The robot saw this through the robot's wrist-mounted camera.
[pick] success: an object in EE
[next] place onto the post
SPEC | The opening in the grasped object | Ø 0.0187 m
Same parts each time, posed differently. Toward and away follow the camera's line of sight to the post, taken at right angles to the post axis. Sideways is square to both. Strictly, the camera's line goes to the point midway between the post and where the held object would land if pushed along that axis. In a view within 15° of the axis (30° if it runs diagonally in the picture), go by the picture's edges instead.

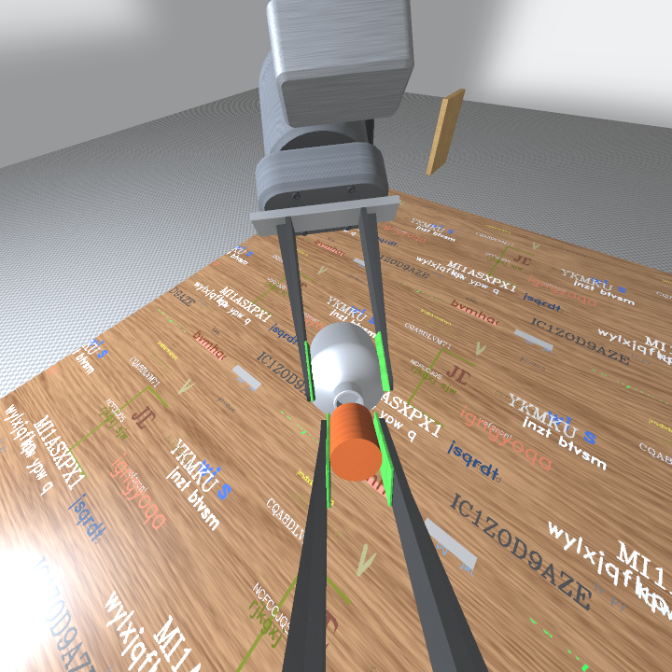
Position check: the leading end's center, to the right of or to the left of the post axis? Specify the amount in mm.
0.0 mm
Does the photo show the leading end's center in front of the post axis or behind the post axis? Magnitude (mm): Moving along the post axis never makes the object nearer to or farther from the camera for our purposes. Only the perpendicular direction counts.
0.0 mm
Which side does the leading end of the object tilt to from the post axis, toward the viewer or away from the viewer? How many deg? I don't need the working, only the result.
0.0°
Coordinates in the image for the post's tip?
(348, 404)

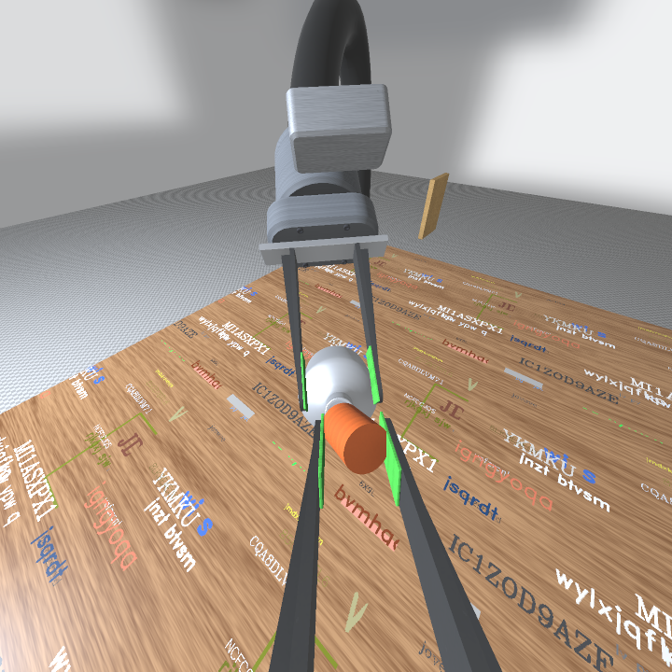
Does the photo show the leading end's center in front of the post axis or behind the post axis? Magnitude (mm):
In front, 2.5 mm
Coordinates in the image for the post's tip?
(339, 412)

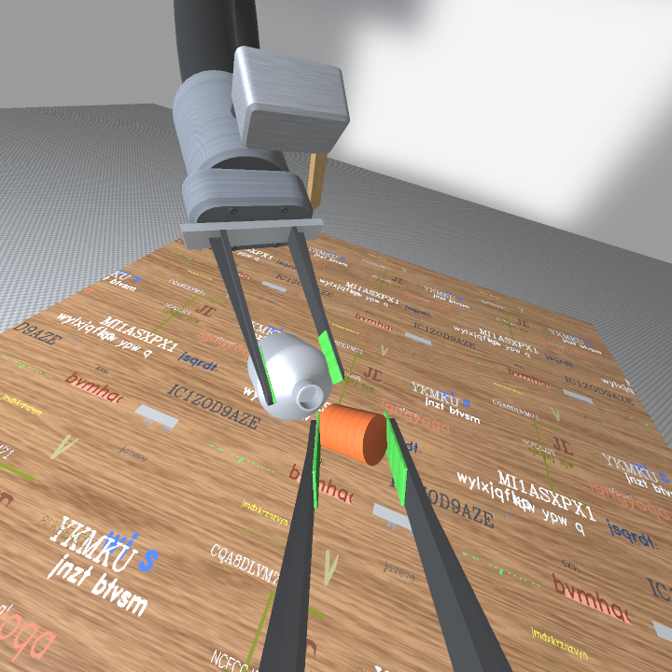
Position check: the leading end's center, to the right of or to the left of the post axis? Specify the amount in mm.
Left, 1.3 mm
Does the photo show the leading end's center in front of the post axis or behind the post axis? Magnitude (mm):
Behind, 1.7 mm
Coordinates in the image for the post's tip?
(310, 398)

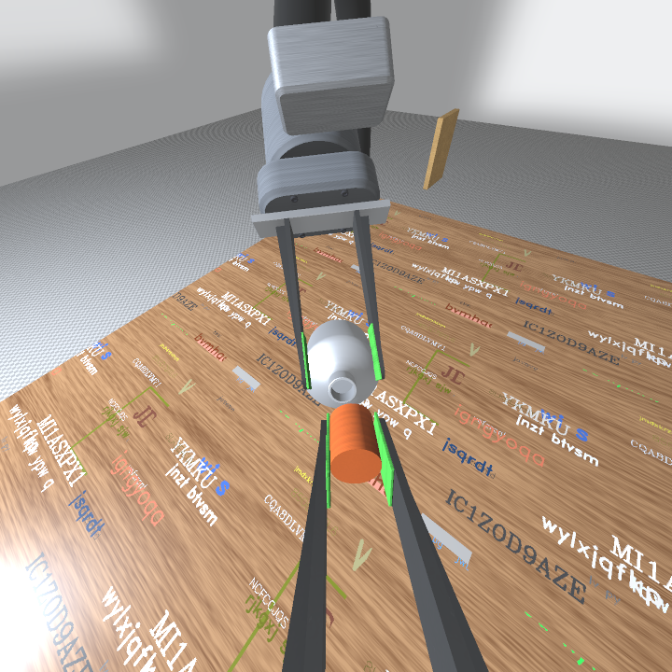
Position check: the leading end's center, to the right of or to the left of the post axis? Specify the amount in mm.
Right, 2.7 mm
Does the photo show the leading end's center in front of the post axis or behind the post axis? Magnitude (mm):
Behind, 3.7 mm
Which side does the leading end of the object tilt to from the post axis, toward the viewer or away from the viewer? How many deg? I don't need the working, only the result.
Toward, 12.0°
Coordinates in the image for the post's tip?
(342, 390)

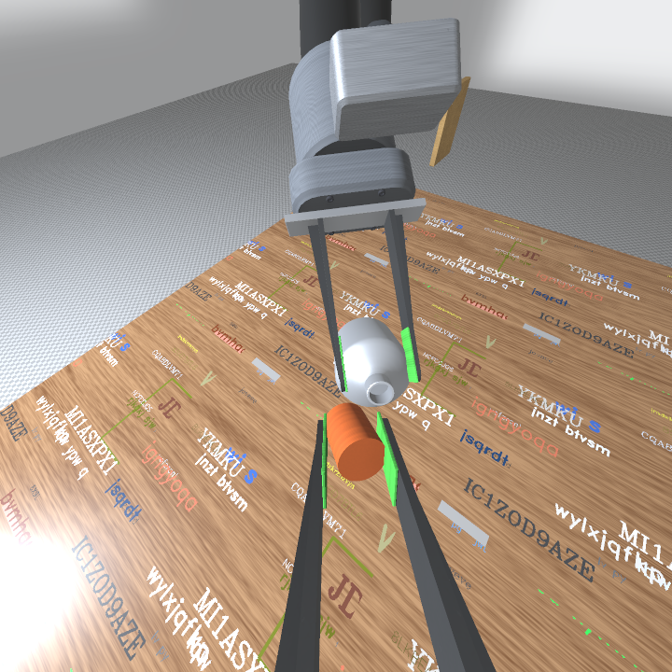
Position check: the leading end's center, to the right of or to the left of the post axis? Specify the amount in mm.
Left, 23.1 mm
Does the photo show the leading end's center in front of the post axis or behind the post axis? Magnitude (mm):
In front, 7.4 mm
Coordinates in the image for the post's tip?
(380, 393)

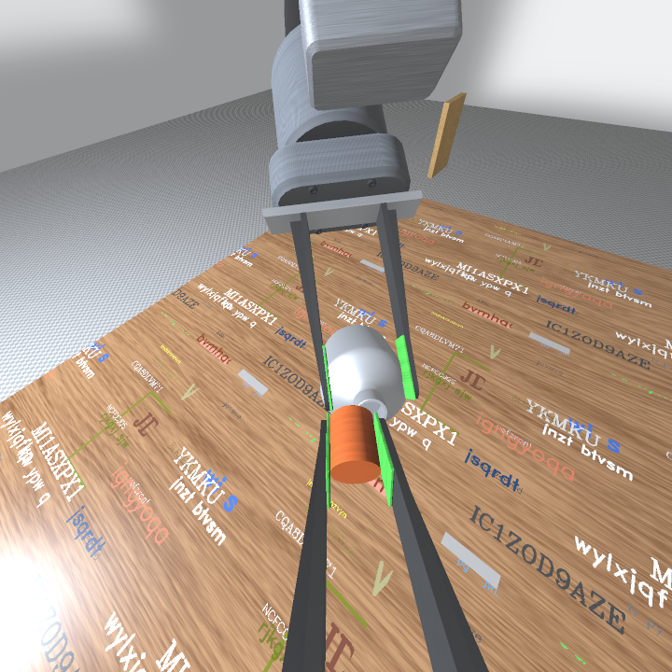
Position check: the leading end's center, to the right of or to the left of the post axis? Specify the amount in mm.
Left, 10.6 mm
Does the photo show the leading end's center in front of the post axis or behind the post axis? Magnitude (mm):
In front, 2.6 mm
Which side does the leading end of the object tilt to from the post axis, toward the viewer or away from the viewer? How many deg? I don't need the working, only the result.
Toward, 21.2°
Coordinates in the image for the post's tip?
(371, 413)

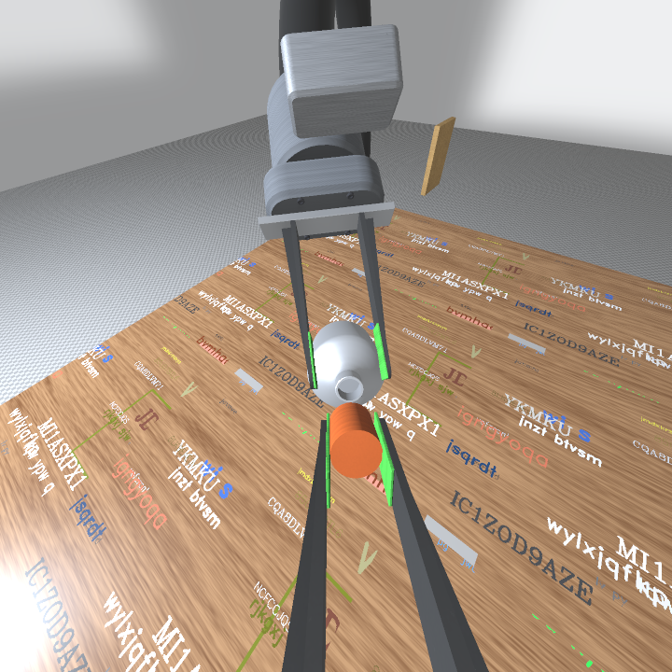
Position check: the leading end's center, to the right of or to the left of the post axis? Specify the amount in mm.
Left, 2.4 mm
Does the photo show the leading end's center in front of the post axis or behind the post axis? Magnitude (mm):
Behind, 5.2 mm
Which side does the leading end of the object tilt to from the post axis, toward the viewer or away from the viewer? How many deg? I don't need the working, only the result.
Away, 3.9°
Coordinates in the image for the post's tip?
(349, 389)

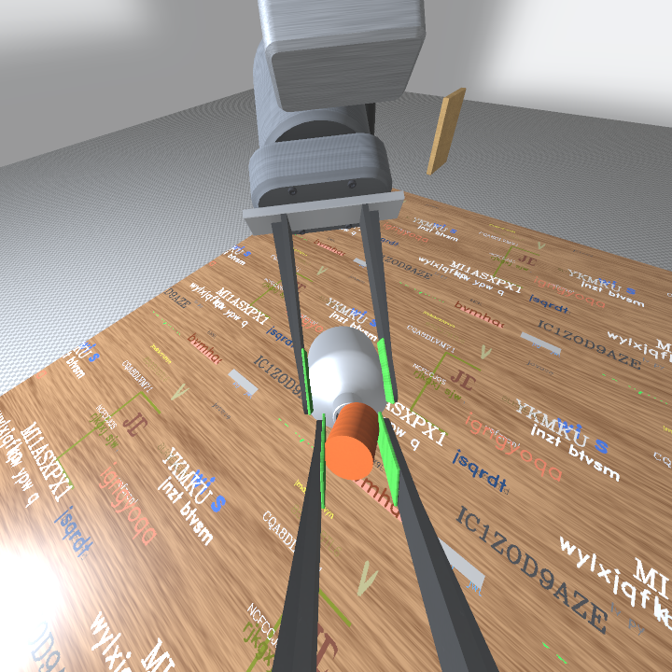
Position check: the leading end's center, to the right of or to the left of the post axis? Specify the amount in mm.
Right, 4.8 mm
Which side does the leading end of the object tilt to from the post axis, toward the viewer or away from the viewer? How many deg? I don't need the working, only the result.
Away, 3.4°
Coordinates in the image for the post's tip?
(349, 417)
